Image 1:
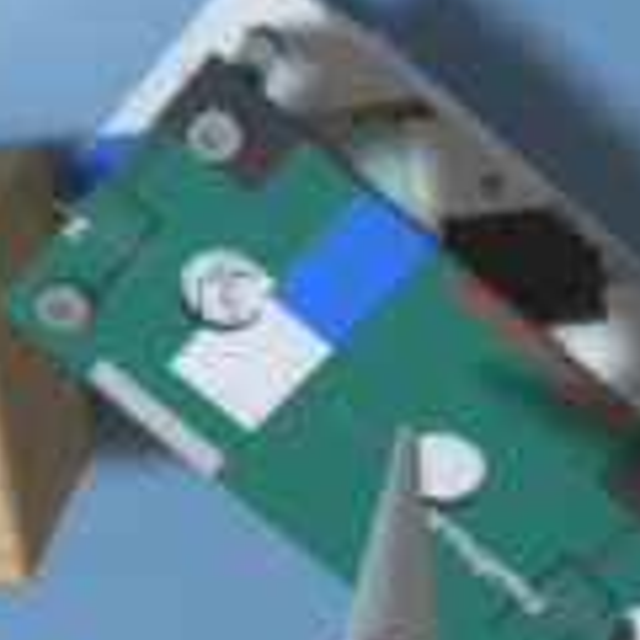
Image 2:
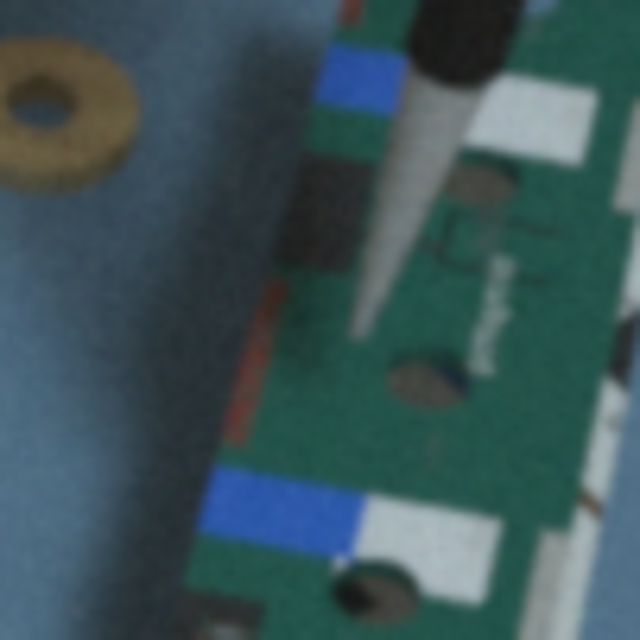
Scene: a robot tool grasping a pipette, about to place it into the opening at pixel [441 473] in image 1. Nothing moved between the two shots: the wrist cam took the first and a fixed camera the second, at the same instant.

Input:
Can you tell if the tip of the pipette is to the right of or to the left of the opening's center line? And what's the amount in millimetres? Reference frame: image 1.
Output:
Left, 4 mm
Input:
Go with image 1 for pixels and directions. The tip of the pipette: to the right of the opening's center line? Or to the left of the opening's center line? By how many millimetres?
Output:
Left, 4 mm
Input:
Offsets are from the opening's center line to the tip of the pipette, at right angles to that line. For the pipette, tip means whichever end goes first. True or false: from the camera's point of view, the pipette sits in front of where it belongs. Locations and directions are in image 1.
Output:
True
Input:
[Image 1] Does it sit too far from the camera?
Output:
No.
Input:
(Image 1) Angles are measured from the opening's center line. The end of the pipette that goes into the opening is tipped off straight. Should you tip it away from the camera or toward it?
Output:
away
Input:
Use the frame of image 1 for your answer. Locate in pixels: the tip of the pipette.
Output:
x=409, y=429
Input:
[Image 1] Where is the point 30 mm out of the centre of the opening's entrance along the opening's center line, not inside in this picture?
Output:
x=427, y=626
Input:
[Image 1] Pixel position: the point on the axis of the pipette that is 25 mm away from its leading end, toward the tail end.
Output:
x=393, y=605
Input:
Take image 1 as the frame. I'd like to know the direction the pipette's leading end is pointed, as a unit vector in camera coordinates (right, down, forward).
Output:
[0.12, -0.55, 0.82]
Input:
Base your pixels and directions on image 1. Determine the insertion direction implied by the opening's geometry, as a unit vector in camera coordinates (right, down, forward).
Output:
[0.13, -0.39, 0.91]
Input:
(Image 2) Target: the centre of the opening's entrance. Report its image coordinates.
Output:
x=428, y=376
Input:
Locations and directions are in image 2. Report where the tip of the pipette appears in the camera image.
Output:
x=356, y=334
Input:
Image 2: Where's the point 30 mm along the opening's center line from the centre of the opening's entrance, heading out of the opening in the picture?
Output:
x=464, y=161
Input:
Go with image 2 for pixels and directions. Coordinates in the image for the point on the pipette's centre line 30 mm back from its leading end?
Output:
x=438, y=97
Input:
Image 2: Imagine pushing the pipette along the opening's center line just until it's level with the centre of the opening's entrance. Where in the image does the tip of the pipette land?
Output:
x=341, y=430
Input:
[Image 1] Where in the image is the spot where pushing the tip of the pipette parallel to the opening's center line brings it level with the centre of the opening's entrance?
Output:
x=417, y=370
